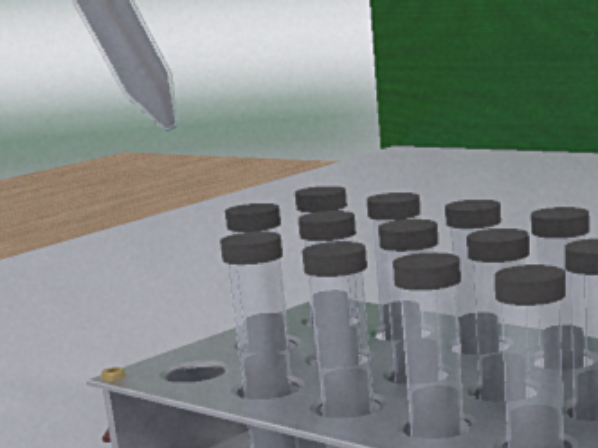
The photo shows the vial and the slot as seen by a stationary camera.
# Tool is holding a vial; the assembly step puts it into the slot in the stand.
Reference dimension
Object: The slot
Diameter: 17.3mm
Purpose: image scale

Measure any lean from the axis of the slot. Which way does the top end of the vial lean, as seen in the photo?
Left
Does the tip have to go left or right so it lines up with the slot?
Left
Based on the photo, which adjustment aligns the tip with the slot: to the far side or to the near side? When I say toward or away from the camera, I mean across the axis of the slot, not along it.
Far side
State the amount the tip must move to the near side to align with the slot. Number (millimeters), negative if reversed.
-20
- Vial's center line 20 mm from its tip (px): [132, 55]
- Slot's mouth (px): [194, 371]
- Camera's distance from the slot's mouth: 37.3 cm
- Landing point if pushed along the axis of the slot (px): [207, 391]
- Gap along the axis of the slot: 71 mm
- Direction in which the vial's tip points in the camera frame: [0.37, 0.80, 0.48]
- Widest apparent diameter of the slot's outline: 61 px
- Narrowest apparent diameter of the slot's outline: 18 px
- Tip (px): [171, 128]
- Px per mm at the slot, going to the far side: 1.0
